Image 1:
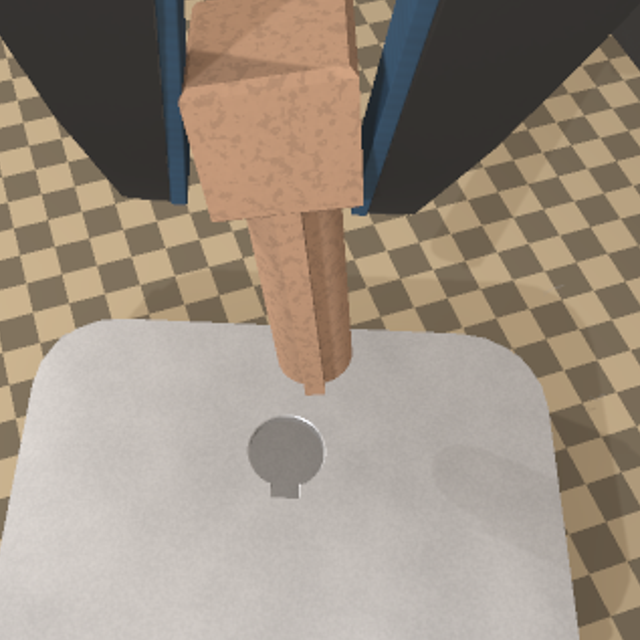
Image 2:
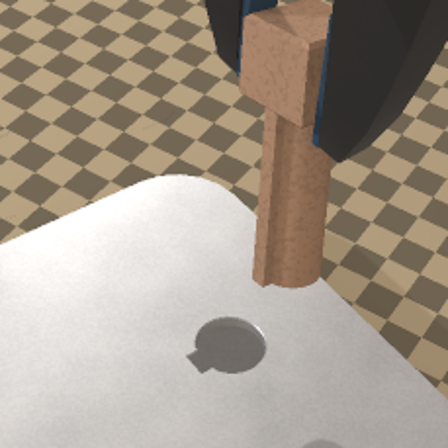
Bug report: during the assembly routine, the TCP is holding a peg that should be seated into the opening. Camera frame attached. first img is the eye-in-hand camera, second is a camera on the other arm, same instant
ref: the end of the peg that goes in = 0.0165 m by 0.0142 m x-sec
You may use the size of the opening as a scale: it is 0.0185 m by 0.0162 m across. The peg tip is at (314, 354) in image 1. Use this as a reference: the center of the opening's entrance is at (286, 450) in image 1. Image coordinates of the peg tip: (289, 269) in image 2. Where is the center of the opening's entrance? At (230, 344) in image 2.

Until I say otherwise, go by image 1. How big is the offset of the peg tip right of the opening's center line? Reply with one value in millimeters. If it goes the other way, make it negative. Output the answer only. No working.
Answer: 2.4
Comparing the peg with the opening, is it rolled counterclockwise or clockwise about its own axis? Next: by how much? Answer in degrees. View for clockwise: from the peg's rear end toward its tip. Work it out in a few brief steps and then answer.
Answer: Across its tip, its midline runs from (278, 357) to (351, 351)
Matched to the opening, that would run from (278, 356) to (351, 352)
So it's rolled about 2° counterclockwise
So: counterclockwise, 2°
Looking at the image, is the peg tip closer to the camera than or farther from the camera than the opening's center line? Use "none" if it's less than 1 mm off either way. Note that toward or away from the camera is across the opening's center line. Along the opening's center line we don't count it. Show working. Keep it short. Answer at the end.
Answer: Image 1: tip at (314, 354), opening at (286, 450)
Image 2: tip at (289, 269), opening at (230, 344)
Let g be the gap along the axis, d the offset away from image 1's camera, and s the offset to the right in image 1
s ≈ 2.4 mm
In image 1 it looks 19.0 mm out along the axis: 0.37 g + 0.93 d - 0.02 s = 19.0
In image 2 it looks 17.4 mm out along the axis: 0.65 g + 0.43 d - 0.63 s = 17.4
Solving: g = 21.1 mm, d = 12.1 mm
So: farther
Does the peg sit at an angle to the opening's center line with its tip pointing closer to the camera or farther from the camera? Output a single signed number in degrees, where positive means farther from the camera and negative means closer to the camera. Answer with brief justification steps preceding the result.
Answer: Tip at (314, 354)
50 mm back along its center line: (280, 119)
If it were straight, that would be at (351, 153)
The difference has a component of 32.6 px farther from the camera
At about 5.94 px/mm, that's 32.6 / 5.94 = 5.5 mm
Its rear end leans asin(5.5 / 50) = 6° that way, so its tip points closer to the camera
So: -6
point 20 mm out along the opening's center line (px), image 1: (292, 411)
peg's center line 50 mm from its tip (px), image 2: (307, 68)
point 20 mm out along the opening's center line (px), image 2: (236, 284)
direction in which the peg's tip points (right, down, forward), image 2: [-0.06, 0.93, 0.37]
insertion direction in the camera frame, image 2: [-0.06, 0.82, 0.56]
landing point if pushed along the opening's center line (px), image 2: (281, 333)
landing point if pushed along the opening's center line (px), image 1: (306, 401)
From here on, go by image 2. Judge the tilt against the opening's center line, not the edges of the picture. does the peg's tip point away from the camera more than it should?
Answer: no
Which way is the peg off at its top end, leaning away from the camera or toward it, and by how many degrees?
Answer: Away from the camera, 13°
